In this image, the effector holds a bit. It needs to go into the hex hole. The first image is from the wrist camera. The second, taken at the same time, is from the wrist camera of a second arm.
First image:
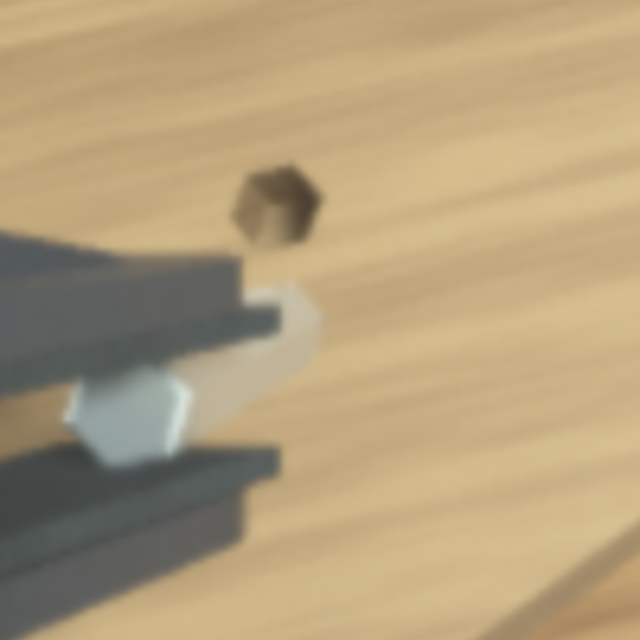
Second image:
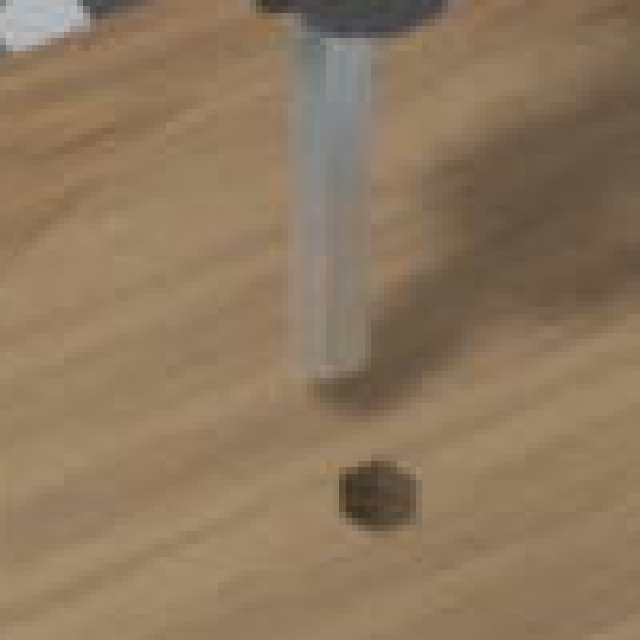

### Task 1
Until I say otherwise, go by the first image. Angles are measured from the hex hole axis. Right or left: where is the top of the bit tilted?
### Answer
right

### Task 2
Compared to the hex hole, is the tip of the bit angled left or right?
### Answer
Left.

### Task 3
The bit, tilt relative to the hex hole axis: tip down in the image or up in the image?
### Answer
up

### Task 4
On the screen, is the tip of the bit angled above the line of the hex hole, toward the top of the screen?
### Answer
Yes

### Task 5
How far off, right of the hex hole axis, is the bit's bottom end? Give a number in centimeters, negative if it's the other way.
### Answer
0.21

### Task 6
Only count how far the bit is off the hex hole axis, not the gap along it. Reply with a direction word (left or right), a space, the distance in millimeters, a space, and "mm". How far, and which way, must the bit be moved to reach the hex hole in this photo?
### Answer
left 2.1 mm

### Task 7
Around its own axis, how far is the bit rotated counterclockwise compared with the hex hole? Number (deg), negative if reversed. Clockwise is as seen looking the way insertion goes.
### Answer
-1

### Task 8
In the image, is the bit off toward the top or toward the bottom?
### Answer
Bottom

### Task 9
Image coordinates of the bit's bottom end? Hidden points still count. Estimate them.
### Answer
(279, 327)

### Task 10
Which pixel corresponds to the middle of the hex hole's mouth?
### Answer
(276, 207)

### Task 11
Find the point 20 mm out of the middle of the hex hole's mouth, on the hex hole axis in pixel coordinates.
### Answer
(212, 120)

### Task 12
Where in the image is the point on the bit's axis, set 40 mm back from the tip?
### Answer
(141, 402)

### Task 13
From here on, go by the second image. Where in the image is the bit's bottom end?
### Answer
(327, 357)

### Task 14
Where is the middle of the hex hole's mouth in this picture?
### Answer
(379, 497)

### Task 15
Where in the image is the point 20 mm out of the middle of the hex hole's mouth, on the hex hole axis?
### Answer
(420, 354)

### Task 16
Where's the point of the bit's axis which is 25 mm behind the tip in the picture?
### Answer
(328, 83)

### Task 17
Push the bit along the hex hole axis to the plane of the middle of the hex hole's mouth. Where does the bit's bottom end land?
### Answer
(319, 390)

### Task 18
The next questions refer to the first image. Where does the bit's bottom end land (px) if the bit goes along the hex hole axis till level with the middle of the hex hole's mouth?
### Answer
(293, 343)

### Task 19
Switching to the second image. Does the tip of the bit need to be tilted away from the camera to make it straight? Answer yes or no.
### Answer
yes

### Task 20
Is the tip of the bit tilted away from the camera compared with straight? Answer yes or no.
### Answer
no
